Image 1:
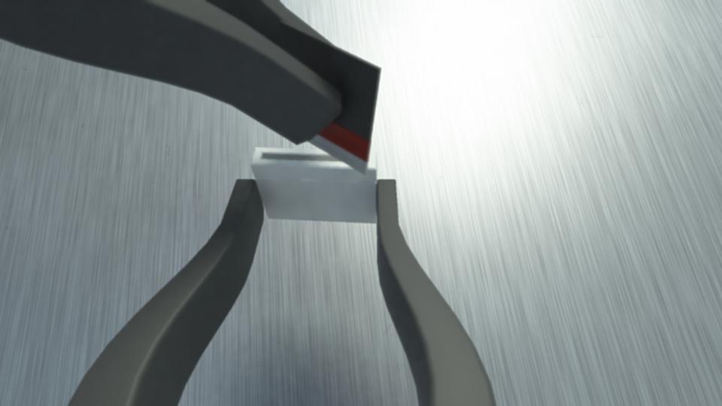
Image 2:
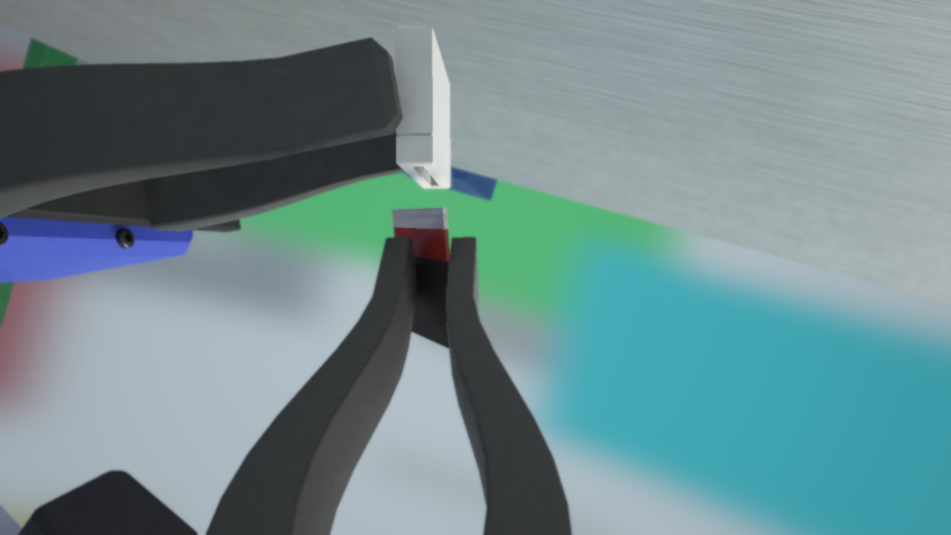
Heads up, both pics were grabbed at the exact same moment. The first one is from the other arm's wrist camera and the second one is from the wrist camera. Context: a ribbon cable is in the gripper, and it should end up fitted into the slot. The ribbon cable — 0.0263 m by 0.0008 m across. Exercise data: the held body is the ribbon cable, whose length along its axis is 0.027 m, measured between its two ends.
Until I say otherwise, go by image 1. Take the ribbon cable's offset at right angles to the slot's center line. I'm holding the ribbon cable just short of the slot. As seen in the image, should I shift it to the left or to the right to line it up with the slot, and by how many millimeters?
To the left, 2 mm
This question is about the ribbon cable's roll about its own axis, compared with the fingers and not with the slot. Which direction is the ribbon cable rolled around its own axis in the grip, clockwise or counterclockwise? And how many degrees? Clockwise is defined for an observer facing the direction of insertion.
Clockwise, 32 degrees
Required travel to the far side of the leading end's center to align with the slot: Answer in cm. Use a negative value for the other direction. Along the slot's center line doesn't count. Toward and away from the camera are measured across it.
0.3
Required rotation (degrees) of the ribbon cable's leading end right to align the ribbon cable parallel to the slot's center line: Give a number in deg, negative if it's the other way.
7
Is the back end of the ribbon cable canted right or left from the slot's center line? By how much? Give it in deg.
Right, 7 degrees
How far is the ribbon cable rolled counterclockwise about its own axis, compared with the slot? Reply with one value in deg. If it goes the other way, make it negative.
-32
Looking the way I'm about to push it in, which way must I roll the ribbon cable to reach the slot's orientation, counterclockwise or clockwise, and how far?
Counterclockwise, 32°.
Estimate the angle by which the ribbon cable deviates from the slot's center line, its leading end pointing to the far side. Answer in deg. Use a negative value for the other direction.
-2
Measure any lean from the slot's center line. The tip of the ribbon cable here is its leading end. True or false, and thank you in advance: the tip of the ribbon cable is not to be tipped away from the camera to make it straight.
False
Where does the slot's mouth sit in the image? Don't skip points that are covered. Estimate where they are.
(314, 157)
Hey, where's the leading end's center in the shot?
(321, 148)
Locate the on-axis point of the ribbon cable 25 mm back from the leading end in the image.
(324, 53)
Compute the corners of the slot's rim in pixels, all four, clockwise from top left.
(262, 152), (368, 156), (367, 162), (260, 158)
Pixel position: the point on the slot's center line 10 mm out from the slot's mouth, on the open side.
(309, 127)
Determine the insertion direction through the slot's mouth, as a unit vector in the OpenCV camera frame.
[0.03, 0.61, 0.79]
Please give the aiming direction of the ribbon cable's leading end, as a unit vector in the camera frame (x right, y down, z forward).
[-0.09, 0.65, 0.75]
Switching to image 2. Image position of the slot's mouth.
(426, 178)
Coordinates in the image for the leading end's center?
(416, 208)
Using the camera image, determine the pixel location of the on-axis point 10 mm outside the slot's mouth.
(427, 228)
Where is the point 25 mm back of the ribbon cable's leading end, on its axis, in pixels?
(426, 327)
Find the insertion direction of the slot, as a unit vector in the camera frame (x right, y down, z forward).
[0.00, -1.00, -0.01]
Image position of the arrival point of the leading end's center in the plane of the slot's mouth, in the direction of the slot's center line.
(416, 180)
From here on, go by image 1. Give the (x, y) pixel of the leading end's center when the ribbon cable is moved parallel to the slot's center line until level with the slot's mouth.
(323, 164)
